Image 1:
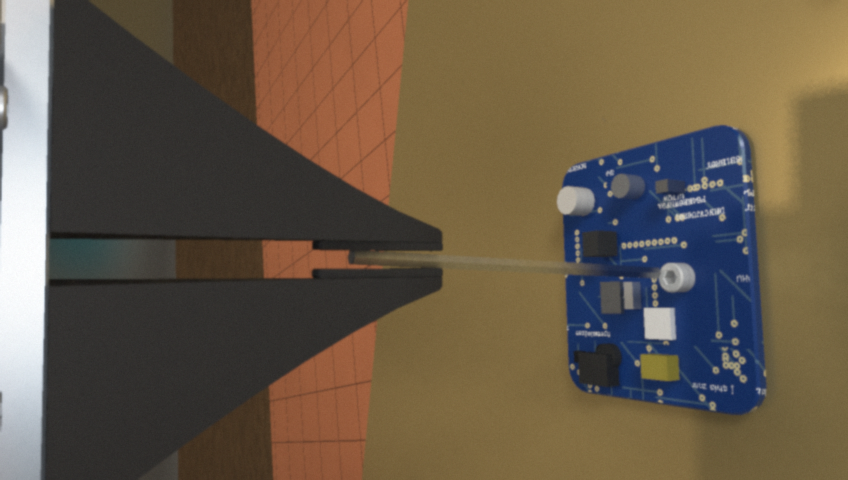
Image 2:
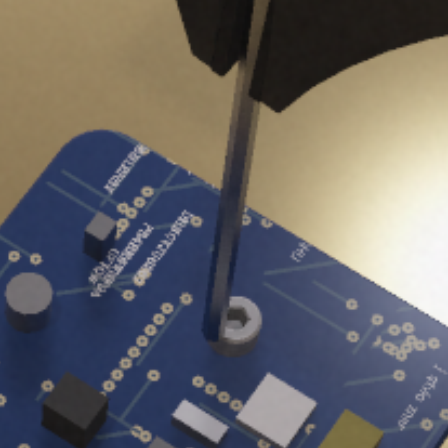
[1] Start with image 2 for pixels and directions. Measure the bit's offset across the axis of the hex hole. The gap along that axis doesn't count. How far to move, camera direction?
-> 2.9 mm away from the camera.
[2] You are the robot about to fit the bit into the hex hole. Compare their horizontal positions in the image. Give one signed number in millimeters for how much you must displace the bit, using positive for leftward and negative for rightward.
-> -2.5 mm
